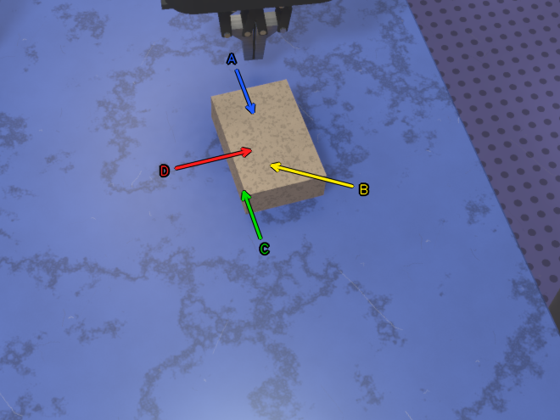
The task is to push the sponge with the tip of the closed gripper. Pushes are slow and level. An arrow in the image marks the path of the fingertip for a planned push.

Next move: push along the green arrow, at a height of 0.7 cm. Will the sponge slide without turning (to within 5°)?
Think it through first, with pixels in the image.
The push goes from (260, 238) to (243, 192).
In the image, it goes mostly up.
The center of mass is at (266, 145).
The push's line passes left of the center of mass.
Pushing up, left of the center of mass, turns it clockwise.
Answer: No
